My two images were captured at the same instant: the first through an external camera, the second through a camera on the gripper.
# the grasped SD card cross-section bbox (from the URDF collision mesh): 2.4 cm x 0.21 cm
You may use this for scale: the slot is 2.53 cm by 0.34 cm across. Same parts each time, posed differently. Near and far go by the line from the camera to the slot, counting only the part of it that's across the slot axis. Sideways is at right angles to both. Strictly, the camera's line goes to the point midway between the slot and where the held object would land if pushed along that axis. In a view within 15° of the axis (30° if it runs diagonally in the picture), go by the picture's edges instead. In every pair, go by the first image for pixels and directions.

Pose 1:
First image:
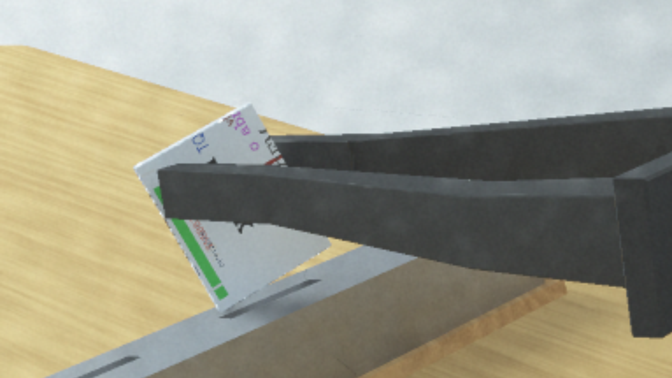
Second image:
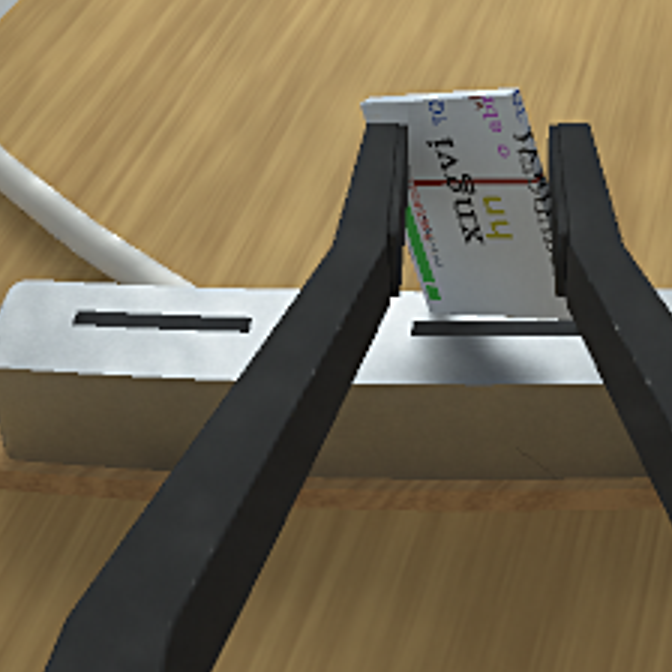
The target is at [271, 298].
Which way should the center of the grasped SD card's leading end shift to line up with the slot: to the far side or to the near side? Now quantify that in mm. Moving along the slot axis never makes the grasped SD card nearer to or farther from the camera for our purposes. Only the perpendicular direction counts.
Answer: 1 mm to the far side
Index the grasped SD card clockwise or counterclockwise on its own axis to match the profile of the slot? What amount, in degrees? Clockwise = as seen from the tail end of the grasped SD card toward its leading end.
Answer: 31.5 degrees counterclockwise
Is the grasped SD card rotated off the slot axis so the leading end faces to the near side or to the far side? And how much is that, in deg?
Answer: 4.2 degrees to the far side
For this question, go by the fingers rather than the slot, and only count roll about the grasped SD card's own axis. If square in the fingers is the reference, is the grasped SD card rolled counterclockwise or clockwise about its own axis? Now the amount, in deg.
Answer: 33.1 degrees clockwise
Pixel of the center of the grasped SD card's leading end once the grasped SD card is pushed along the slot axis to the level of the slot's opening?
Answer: [279, 298]
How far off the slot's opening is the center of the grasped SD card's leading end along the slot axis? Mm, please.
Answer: 4 mm

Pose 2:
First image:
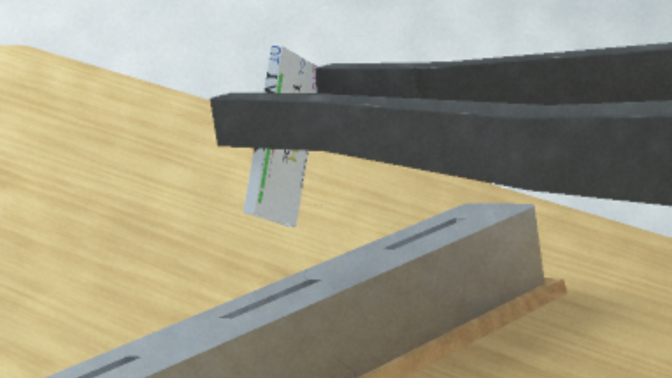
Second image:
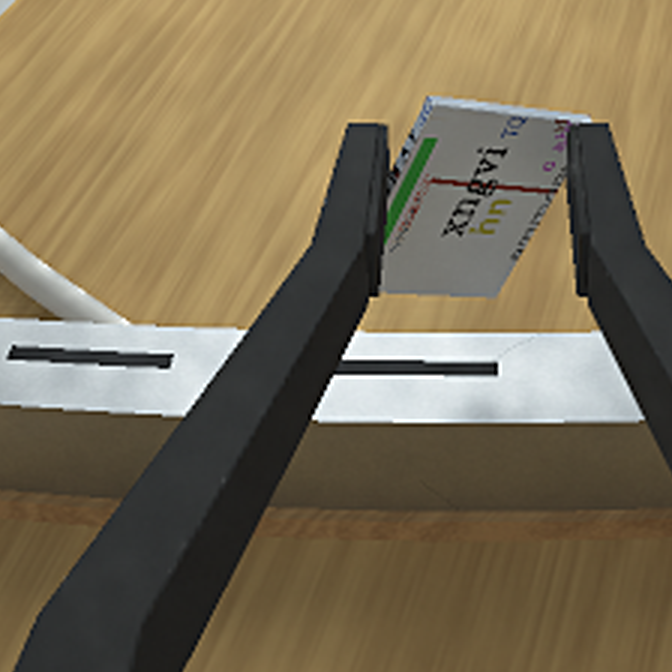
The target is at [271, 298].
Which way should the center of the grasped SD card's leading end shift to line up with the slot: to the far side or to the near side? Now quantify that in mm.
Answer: 0 mm
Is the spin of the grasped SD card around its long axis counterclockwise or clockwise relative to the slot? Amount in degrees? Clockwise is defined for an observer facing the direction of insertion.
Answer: 23.0 degrees counterclockwise
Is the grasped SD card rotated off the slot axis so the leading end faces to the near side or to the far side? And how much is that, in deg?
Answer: 15.3 degrees to the near side
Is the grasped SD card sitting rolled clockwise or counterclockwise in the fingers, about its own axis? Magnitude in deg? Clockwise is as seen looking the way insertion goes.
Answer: 22.3 degrees counterclockwise
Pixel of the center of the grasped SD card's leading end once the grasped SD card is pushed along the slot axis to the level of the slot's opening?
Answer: [282, 296]
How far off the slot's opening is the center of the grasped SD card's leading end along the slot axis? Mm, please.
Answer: 15 mm

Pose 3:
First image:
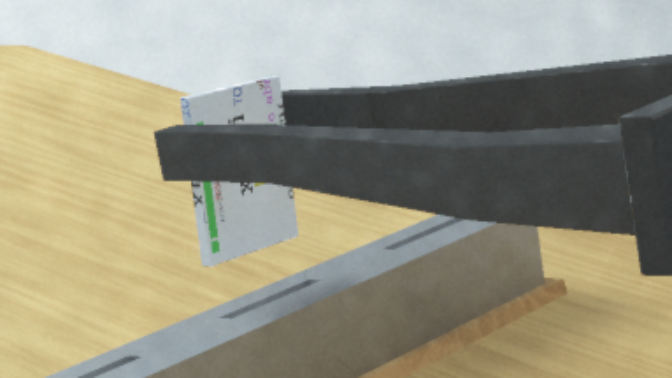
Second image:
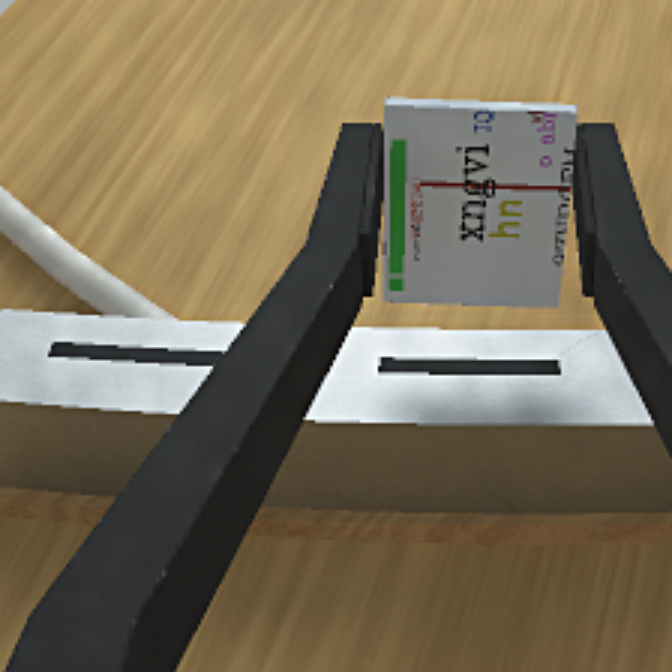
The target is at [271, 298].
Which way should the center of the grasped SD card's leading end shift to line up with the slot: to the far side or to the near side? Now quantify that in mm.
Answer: 2 mm to the near side
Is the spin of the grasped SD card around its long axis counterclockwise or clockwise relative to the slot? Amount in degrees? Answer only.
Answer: 0.0 degrees
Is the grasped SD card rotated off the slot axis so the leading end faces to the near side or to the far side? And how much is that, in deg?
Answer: 0.2 degrees to the near side
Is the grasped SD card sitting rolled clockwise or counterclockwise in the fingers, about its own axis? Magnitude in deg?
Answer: 0.0 degrees
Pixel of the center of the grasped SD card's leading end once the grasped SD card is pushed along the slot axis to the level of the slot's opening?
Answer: [259, 297]
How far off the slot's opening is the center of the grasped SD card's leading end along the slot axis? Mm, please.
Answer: 9 mm

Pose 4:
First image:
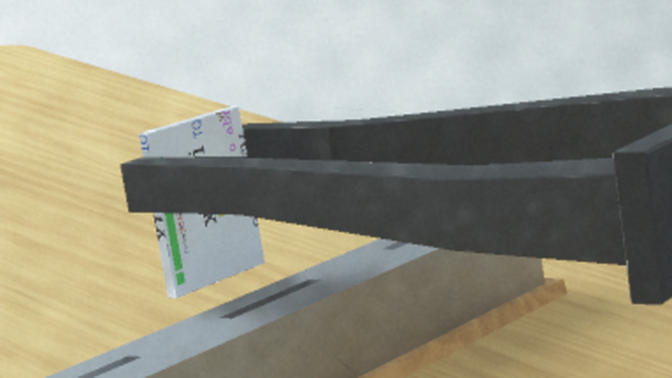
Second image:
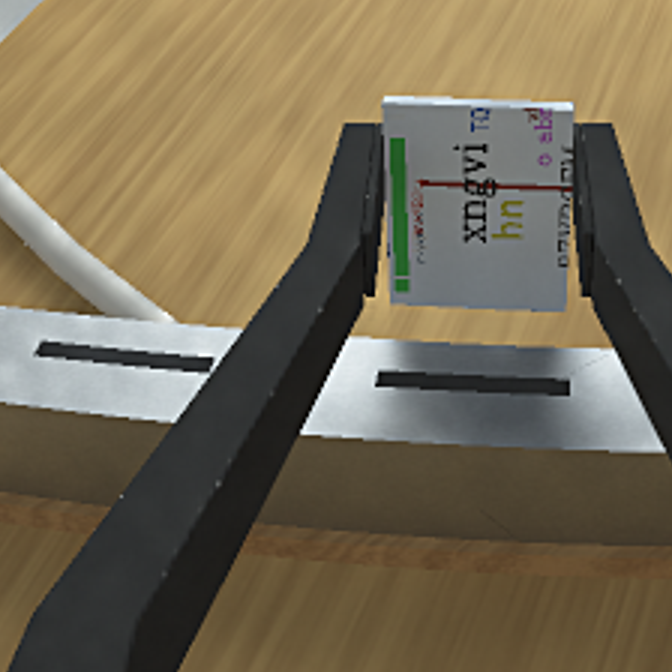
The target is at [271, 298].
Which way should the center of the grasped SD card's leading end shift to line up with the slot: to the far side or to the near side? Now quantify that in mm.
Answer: 9 mm to the near side
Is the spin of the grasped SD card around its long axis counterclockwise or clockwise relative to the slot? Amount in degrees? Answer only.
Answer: 0.2 degrees clockwise
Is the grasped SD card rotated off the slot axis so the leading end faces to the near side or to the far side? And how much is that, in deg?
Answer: 0.0 degrees
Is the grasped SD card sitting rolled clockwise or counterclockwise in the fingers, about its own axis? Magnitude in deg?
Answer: 4.4 degrees clockwise
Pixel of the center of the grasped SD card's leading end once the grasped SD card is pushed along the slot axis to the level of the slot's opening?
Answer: [220, 296]
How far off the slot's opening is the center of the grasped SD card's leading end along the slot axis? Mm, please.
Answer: 3 mm

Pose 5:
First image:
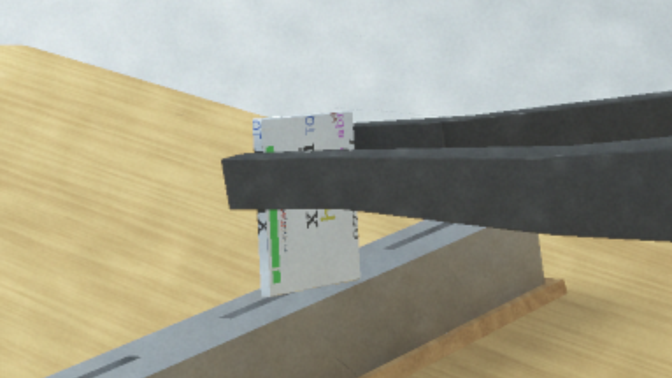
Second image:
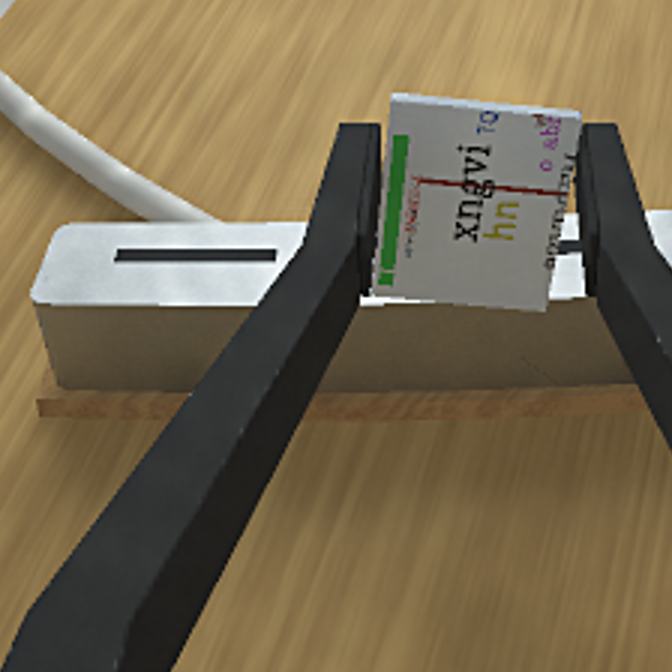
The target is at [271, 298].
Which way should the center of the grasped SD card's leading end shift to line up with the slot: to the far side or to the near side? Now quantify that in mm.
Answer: 17 mm to the far side
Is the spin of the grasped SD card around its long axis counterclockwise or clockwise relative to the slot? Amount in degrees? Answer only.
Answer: 0.4 degrees clockwise
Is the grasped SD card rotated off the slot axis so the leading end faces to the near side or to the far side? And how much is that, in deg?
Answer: 6.4 degrees to the near side
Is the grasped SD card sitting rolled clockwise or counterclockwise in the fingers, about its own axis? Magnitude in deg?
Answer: 0.0 degrees
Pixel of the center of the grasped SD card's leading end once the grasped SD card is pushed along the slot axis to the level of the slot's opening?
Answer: [316, 313]
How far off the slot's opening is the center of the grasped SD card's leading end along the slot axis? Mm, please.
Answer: 5 mm
